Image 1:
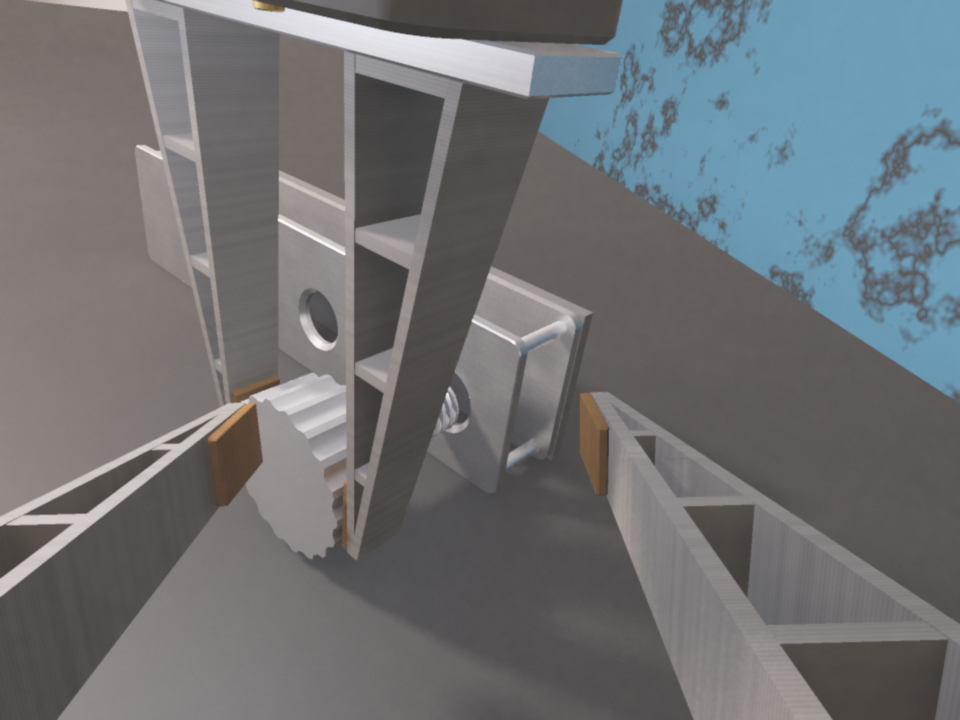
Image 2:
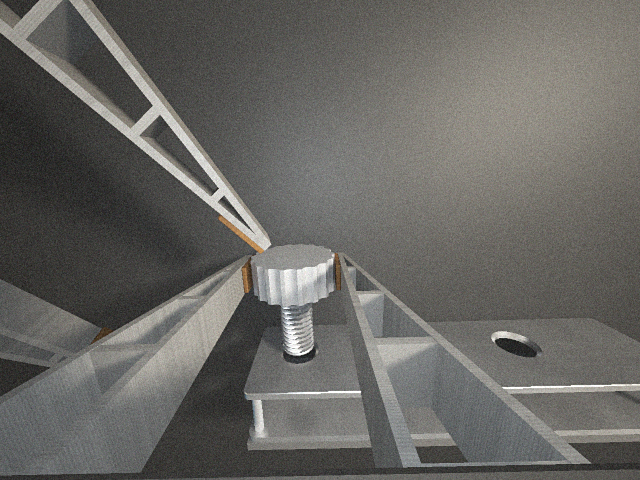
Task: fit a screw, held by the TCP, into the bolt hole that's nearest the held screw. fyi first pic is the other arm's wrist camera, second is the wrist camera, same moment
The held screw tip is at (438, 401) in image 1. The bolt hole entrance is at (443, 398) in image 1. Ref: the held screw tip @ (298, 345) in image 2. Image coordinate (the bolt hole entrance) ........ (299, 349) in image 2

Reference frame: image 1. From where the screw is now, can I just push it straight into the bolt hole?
Yes. It's lined up and straight, so guide it straight in.
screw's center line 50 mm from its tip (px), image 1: (315, 462)
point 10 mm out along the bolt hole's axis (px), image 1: (422, 408)
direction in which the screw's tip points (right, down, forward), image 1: [0.66, -0.31, 0.69]
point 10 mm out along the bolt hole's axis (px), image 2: (298, 335)
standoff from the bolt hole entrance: 3 mm
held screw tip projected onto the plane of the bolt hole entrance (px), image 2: (298, 349)
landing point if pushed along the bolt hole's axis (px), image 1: (444, 398)
